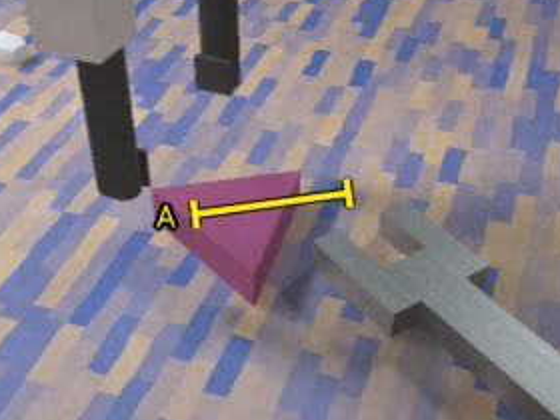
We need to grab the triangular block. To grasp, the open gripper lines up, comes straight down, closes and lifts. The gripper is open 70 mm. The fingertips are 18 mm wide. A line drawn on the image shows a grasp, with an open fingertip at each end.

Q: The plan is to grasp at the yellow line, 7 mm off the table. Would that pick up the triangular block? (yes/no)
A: no
